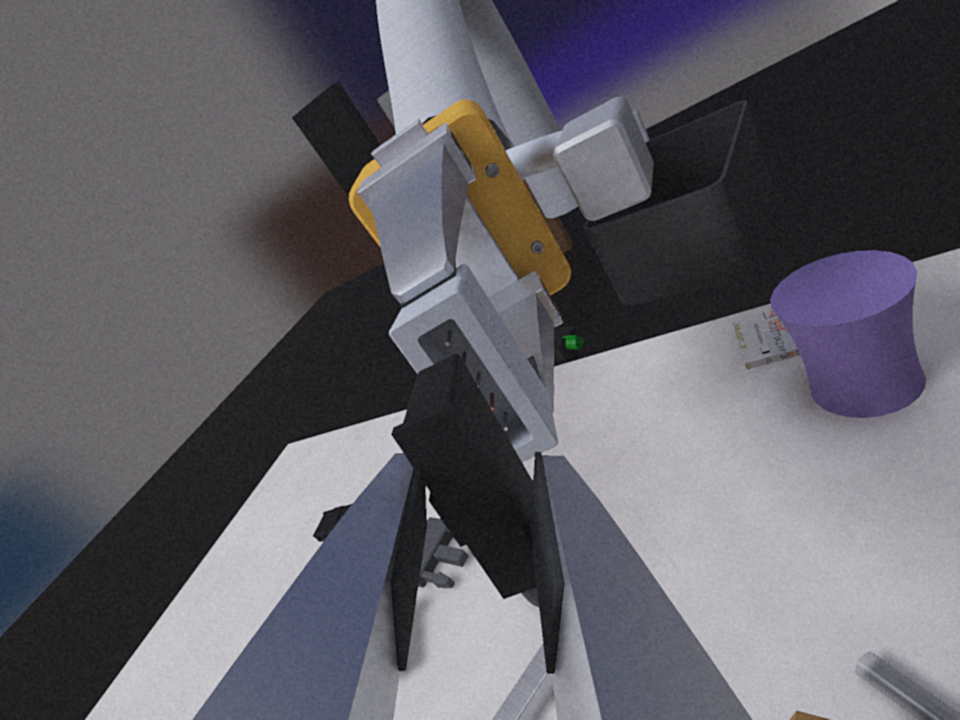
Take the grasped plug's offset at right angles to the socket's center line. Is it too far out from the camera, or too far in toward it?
Too far out from the camera, 0.7 mm.
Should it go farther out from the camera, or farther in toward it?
Farther in toward the camera, 0.7 mm.
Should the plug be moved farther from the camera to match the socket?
No
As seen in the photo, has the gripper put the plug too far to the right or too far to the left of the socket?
It has put it too far to the right.
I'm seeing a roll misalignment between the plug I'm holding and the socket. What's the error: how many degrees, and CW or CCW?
4° CW
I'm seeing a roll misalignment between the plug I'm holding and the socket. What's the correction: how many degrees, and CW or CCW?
4° CCW
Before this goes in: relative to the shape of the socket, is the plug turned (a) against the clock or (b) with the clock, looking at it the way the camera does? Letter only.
b
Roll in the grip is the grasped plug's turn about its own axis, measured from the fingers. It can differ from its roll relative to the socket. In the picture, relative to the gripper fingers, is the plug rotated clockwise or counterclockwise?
It's rotated counterclockwise.
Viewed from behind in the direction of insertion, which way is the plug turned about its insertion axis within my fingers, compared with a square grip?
Anticlockwise
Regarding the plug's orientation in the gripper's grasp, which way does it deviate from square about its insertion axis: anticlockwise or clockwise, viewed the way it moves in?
Anticlockwise
